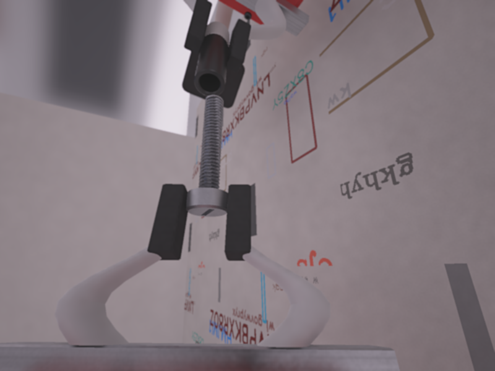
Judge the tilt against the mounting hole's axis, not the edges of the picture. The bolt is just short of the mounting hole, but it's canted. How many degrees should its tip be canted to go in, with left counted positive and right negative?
-3.1°

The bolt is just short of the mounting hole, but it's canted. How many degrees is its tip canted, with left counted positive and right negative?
+3.1°

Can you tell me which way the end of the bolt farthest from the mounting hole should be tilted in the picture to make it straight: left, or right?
Left

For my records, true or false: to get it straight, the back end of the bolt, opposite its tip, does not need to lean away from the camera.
True

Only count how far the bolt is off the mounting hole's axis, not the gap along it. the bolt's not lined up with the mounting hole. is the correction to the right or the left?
to the left
